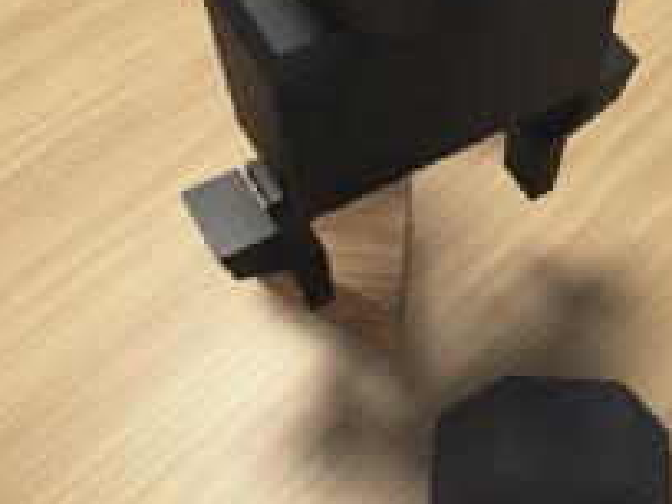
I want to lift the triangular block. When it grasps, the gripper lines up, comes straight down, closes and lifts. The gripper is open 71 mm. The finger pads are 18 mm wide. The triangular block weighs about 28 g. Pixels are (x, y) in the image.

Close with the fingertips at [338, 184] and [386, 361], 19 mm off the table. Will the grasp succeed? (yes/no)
yes
